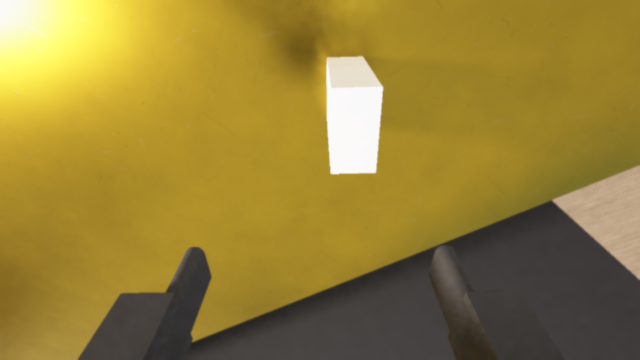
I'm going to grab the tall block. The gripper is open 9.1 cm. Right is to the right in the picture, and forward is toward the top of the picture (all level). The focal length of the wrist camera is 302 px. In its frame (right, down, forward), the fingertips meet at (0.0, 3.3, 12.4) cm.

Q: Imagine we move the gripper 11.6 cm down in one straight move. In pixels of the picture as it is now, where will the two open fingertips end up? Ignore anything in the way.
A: (257, 141) and (381, 140)

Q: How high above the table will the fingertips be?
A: 6.9 cm

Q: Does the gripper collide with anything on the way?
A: No

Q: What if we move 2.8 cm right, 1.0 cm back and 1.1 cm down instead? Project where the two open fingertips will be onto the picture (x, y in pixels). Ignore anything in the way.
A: (281, 257) and (479, 256)

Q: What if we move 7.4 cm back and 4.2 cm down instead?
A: (250, 291) and (388, 290)

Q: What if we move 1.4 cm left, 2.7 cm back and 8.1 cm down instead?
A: (232, 199) and (365, 198)

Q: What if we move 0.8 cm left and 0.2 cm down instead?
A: (191, 258) and (409, 257)

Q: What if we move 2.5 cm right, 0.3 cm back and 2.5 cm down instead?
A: (278, 227) and (465, 226)

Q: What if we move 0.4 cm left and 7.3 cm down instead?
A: (239, 171) and (387, 170)

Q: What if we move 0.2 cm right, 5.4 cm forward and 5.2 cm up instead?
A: (63, 272) and (601, 269)

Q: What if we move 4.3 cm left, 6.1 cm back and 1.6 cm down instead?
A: (163, 315) and (324, 314)
